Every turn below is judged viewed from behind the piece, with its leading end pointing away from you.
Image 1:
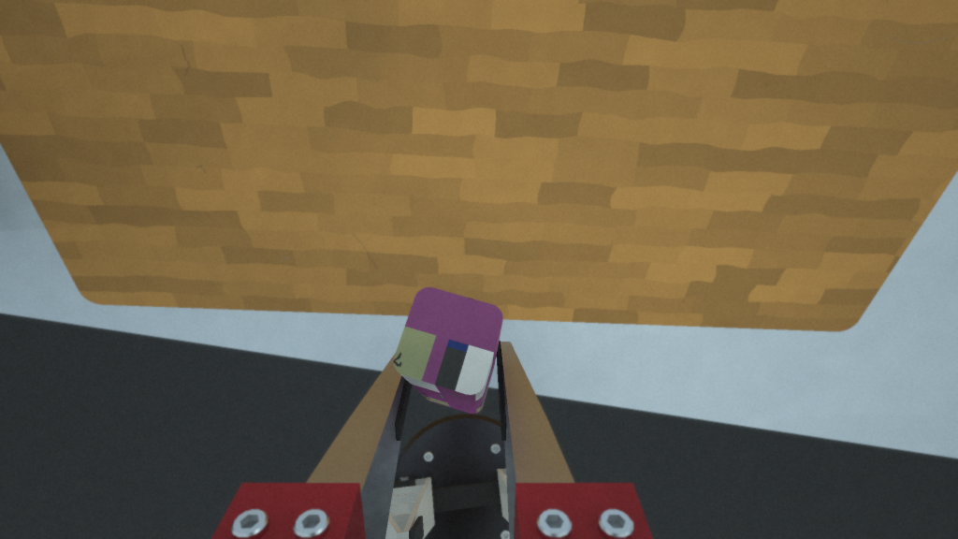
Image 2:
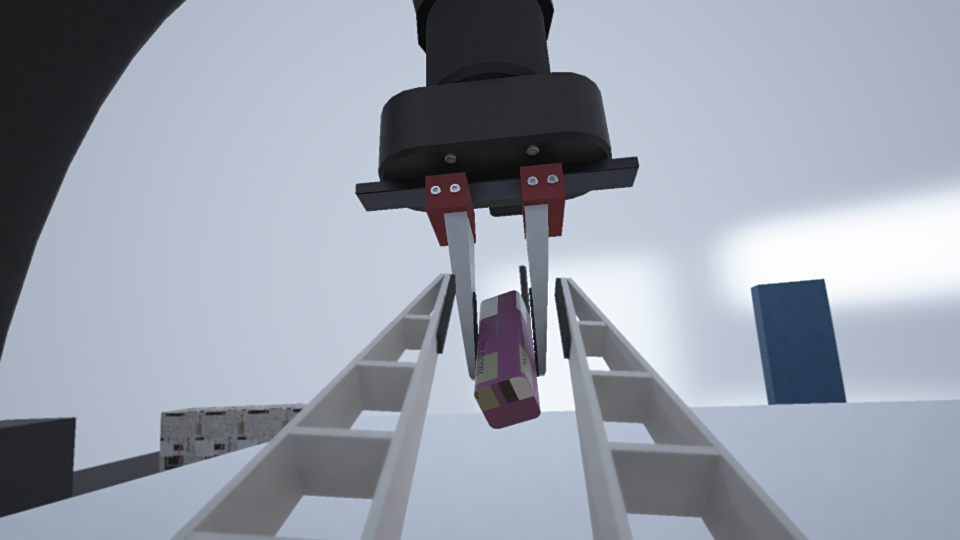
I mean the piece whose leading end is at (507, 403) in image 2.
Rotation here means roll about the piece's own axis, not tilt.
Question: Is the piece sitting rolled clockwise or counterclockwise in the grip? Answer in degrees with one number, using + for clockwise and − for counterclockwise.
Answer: 16

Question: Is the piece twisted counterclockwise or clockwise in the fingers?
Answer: clockwise
